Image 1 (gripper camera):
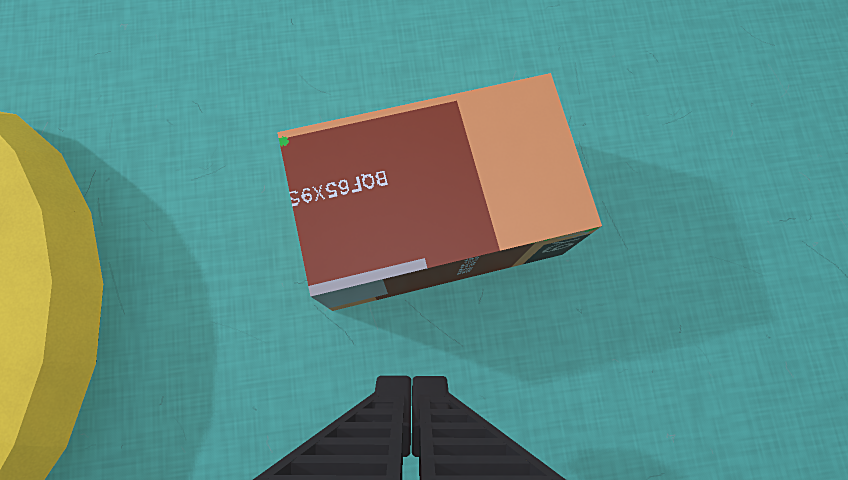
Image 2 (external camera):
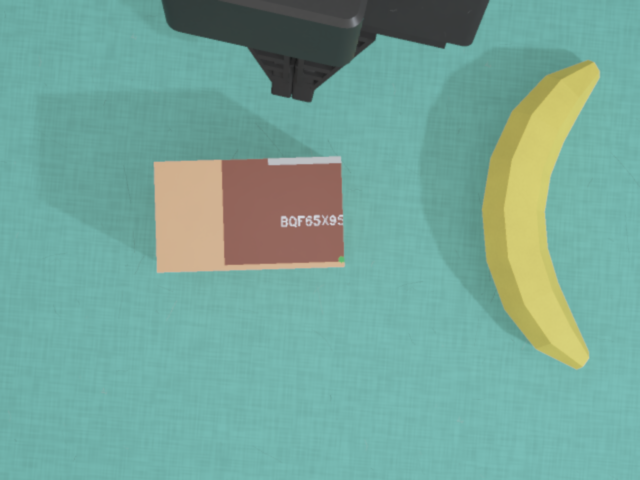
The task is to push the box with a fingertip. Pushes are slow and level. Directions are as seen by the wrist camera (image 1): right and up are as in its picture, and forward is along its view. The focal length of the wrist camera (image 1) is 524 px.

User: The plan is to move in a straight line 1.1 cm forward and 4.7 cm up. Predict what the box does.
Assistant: It slides, and turns clockwise by about 15° (seen from above).

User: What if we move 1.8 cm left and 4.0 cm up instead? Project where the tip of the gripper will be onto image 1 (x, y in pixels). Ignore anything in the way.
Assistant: (342, 237)

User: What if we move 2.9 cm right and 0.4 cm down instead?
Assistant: (523, 406)

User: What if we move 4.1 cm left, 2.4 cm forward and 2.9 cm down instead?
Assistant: (282, 462)

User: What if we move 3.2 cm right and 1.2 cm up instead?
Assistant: (532, 345)
